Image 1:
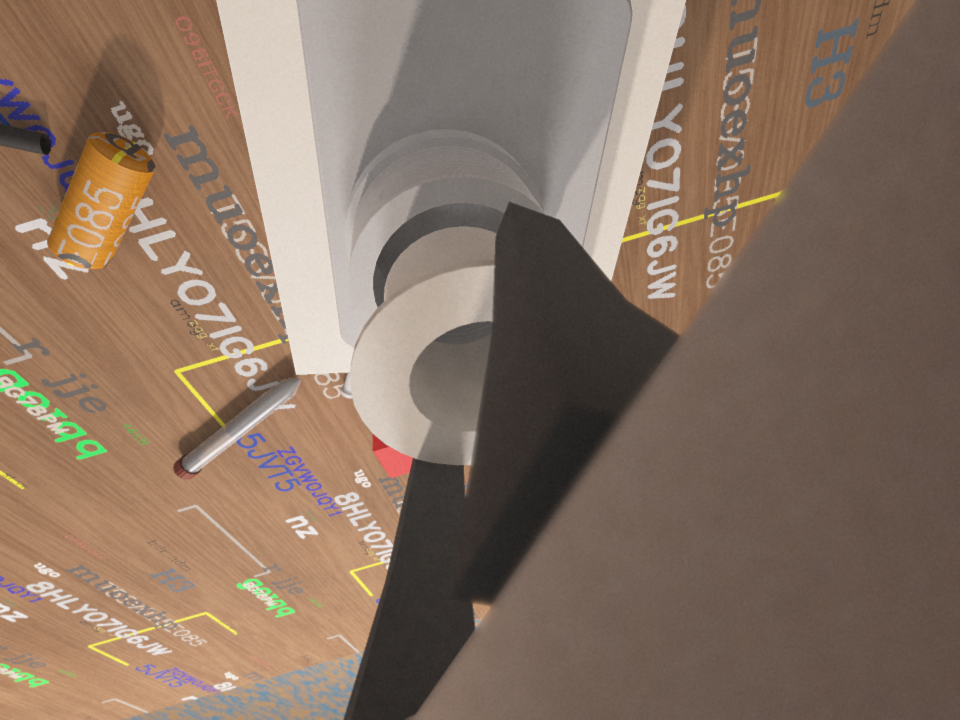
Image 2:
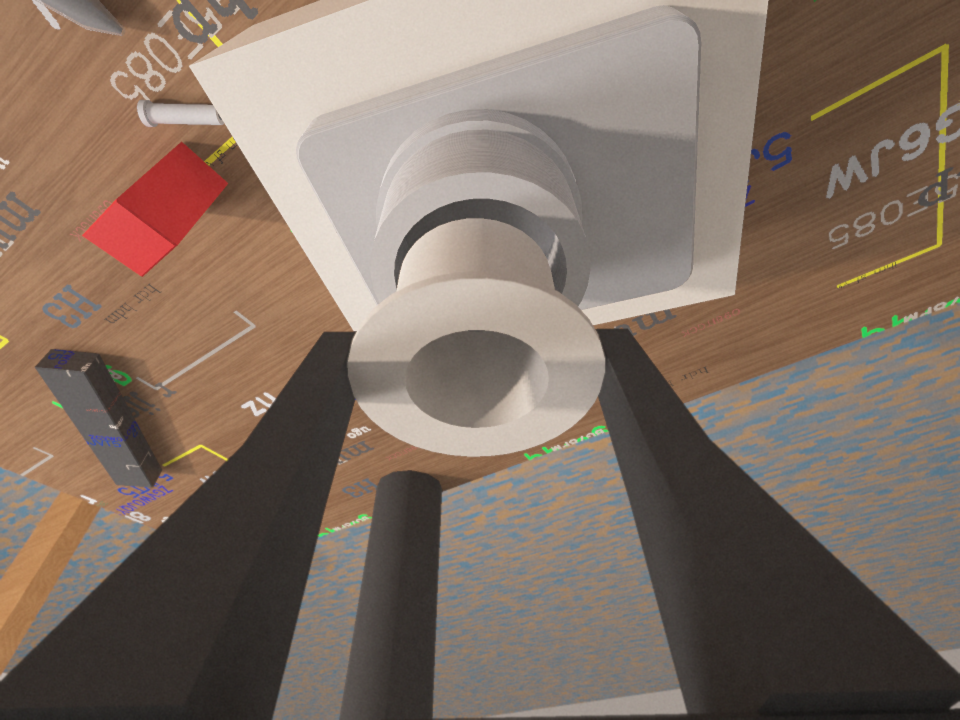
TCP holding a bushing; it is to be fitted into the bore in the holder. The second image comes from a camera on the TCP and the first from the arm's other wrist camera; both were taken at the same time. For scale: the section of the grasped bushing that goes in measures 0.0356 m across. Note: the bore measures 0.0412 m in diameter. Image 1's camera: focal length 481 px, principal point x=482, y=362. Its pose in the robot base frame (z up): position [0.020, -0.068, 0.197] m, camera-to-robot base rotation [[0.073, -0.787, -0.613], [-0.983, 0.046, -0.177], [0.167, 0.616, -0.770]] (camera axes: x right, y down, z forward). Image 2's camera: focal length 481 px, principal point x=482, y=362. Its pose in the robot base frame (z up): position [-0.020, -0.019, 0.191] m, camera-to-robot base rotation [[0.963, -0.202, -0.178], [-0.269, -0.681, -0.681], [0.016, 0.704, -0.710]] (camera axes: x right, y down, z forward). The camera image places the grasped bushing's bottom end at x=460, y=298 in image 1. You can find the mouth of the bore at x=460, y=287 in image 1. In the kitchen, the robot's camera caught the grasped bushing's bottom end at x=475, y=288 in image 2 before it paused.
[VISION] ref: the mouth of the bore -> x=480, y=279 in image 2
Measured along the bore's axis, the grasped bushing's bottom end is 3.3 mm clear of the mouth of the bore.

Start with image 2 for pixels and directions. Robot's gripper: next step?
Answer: It's lined up and straight, so slide it straight in.
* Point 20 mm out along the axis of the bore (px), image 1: x=472, y=334
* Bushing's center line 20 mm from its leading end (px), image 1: x=473, y=348
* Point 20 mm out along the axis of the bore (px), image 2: x=481, y=335
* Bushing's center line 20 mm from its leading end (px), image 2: x=476, y=345
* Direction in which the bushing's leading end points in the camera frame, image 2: [-0.02, -0.70, 0.71]
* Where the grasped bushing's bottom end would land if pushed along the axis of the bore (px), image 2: x=475, y=279
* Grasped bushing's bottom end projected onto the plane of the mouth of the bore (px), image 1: x=458, y=291

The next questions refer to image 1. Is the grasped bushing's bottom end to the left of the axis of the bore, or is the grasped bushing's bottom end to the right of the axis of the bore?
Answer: Left
